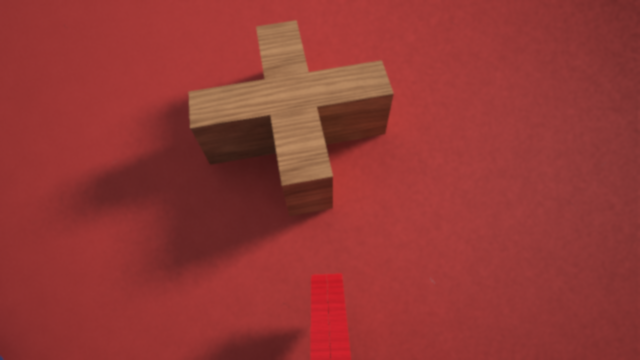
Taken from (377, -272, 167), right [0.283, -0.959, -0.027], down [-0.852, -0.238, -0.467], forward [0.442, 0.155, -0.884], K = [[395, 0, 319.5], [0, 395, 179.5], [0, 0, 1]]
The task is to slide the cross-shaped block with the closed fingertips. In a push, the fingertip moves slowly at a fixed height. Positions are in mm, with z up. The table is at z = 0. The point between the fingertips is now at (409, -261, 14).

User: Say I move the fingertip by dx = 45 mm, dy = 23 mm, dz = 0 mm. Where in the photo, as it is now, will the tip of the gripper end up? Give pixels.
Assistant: (304, 174)

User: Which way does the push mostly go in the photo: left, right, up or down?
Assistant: up

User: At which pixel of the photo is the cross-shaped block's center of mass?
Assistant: (293, 114)

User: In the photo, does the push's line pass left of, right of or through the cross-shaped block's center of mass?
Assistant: Through it

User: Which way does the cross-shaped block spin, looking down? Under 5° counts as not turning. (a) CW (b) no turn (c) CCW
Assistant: b

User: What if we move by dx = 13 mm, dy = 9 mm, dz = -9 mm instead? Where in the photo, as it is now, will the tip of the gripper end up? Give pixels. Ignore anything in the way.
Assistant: (314, 257)

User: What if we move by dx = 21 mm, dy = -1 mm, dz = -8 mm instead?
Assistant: (342, 246)

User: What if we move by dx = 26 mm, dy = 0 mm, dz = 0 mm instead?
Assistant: (344, 227)
